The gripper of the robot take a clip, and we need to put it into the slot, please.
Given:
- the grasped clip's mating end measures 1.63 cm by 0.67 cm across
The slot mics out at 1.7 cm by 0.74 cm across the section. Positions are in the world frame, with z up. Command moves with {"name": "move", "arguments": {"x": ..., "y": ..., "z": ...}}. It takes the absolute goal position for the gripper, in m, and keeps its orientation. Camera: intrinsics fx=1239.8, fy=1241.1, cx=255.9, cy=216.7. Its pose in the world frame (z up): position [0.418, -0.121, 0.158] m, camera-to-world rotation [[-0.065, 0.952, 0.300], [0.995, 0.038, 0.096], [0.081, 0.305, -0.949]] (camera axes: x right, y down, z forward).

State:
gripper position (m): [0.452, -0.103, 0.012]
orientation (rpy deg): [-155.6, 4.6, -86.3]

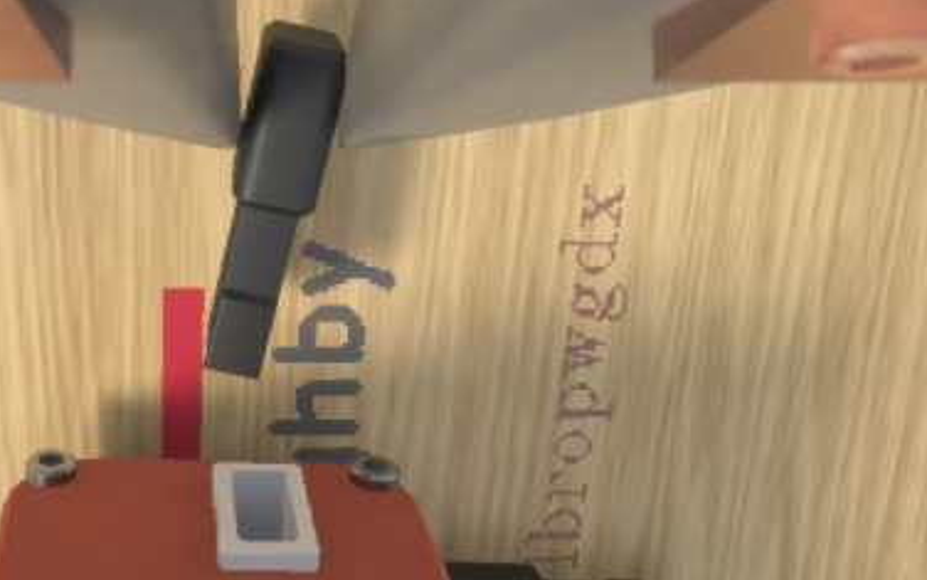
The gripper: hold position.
{"name": "move", "arguments": {"x": 0.452, "y": -0.103, "z": 0.012}}
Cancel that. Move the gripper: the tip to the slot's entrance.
{"name": "move", "arguments": {"x": 0.470, "y": -0.098, "z": 0.018}}
